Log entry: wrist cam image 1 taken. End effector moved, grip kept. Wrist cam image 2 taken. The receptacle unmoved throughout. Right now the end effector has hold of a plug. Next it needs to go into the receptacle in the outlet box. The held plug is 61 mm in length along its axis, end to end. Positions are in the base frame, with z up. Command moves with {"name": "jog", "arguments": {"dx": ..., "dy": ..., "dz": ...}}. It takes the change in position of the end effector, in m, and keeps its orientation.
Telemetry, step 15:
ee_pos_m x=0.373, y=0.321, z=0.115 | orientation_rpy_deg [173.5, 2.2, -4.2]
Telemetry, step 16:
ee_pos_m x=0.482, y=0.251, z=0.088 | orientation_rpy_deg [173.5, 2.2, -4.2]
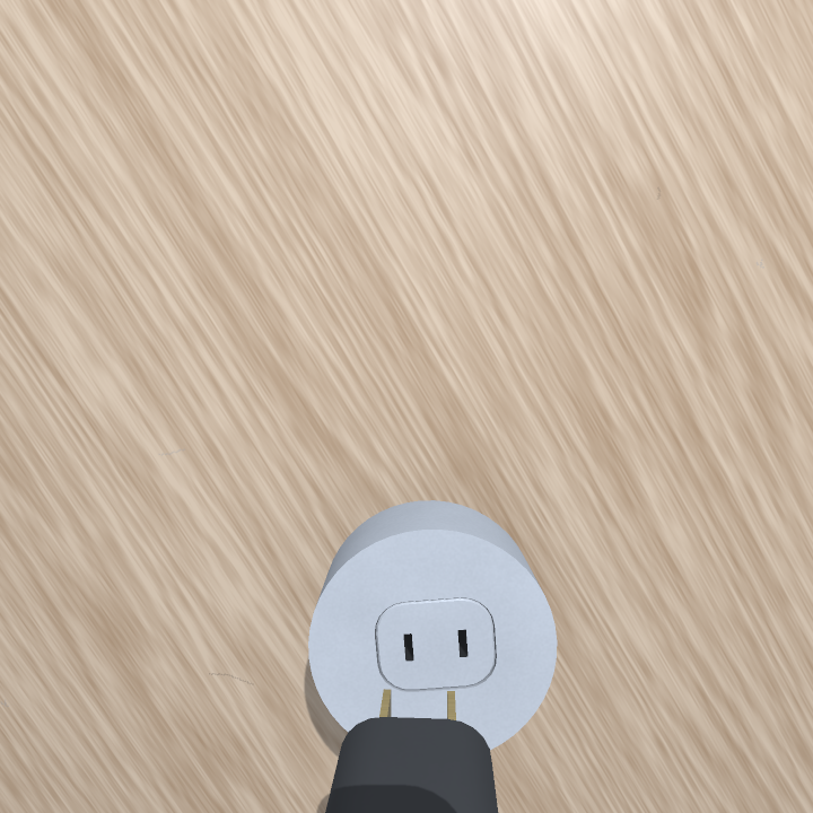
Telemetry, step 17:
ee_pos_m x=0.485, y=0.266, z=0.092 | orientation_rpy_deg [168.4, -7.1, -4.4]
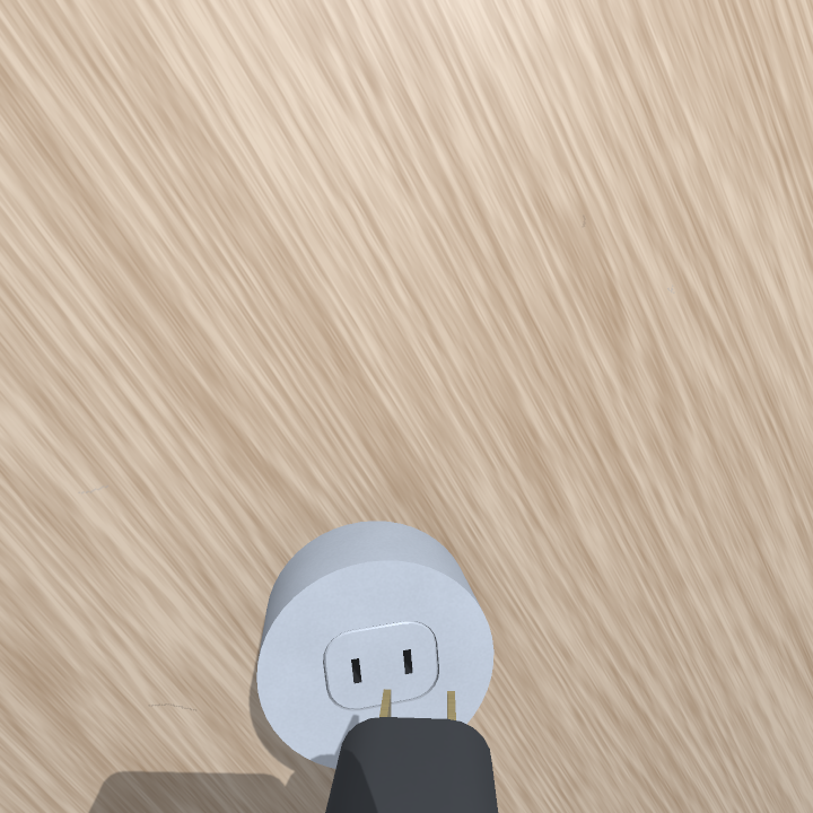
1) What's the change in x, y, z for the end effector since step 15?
x=0.112, y=-0.055, z=-0.023
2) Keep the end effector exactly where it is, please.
{"name": "jog", "arguments": {"dx": 0.000, "dy": 0.000, "dz": 0.000}}
